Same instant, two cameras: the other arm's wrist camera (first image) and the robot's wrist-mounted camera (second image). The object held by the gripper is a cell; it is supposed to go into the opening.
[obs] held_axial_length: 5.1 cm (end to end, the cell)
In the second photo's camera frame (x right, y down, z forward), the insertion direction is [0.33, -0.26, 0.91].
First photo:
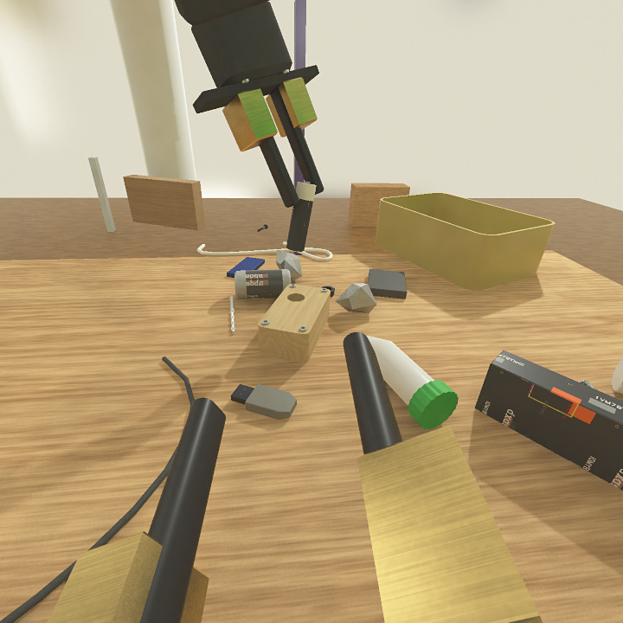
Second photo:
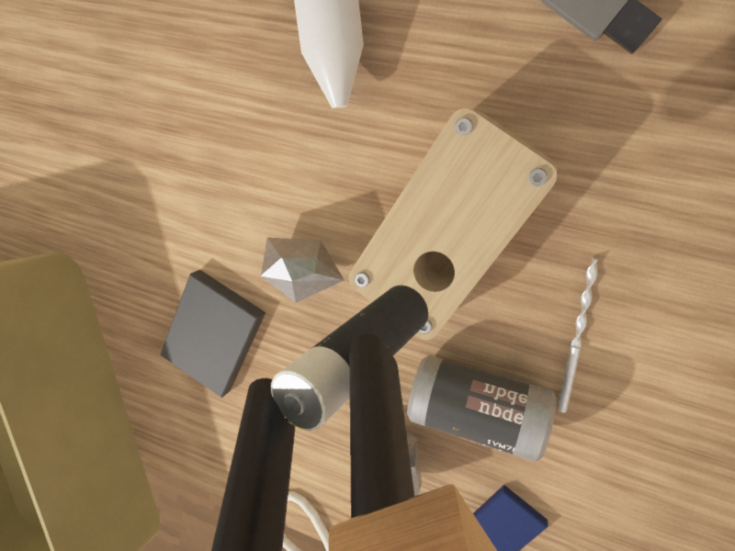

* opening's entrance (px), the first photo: [296, 297]
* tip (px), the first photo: [295, 249]
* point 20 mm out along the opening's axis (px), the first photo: [296, 275]
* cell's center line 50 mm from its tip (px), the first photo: [306, 183]
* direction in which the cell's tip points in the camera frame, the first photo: [-0.19, 0.92, 0.34]
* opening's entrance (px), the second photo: [433, 271]
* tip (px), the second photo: [406, 308]
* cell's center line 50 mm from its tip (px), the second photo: [296, 402]
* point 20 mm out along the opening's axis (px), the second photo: [420, 287]
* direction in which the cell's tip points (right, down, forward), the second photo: [0.51, -0.34, 0.79]
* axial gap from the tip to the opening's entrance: 43.0 mm
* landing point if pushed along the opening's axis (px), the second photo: [437, 270]
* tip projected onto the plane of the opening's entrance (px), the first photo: [294, 297]

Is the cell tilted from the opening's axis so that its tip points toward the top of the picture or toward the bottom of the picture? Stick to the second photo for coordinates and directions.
up

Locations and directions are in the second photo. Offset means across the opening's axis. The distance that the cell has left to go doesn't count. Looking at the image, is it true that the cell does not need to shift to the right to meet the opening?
Yes

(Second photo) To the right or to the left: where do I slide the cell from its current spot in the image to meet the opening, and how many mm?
To the left, 1.2 mm

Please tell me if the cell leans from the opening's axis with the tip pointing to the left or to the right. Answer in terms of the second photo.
right

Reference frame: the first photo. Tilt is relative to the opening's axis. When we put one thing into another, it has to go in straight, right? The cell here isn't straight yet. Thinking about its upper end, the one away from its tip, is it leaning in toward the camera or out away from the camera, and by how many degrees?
Out away from the camera, 10 degrees.
